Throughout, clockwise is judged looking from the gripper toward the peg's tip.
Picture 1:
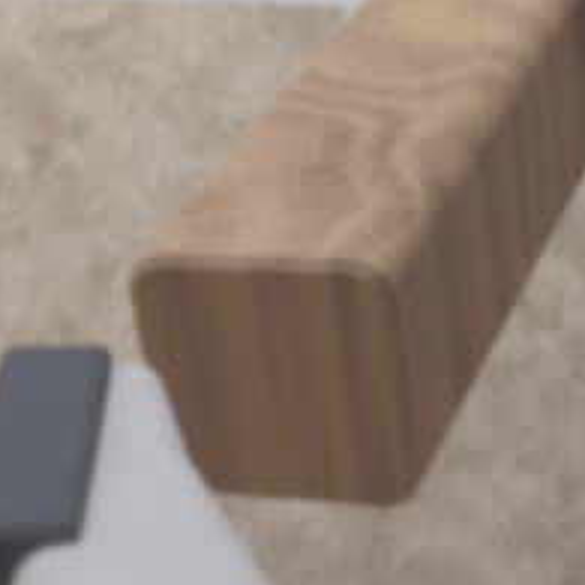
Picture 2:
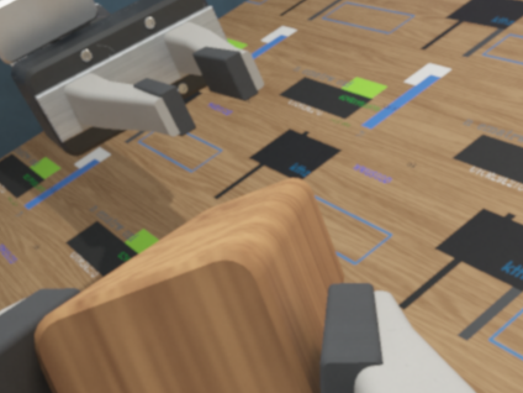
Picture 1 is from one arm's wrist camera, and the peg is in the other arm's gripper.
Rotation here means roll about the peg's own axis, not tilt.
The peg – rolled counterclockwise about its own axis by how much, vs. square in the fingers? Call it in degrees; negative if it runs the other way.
19
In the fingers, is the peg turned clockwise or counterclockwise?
counterclockwise
